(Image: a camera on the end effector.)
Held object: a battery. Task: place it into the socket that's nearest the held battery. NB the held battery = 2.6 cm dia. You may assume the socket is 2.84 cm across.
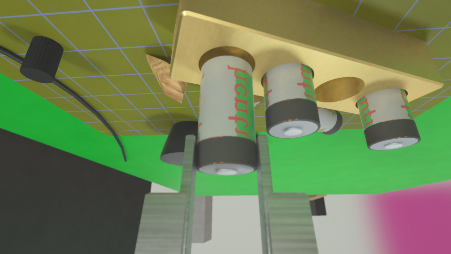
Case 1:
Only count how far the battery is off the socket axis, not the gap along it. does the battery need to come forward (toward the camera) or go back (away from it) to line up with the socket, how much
forward, 2.5 mm
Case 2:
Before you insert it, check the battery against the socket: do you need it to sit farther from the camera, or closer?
Closer
